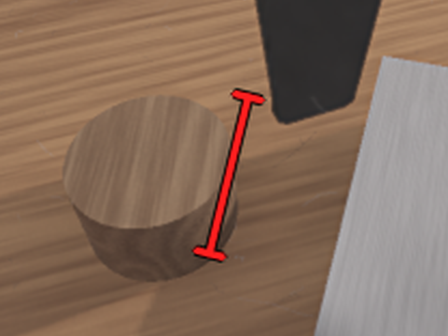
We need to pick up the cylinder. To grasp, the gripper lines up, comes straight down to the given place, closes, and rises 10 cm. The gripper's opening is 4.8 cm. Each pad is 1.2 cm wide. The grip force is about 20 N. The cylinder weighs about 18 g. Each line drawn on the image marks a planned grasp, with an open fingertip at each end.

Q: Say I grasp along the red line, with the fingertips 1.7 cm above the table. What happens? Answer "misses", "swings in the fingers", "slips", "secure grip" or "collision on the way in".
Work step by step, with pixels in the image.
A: Open fingertips: [209, 253] and [248, 96]
Way in: clear.
The fingers overlap it by 0.7 cm from their tips.
They meet a corner or a slope.
That's too steep for friction to hold.
Answer: slips
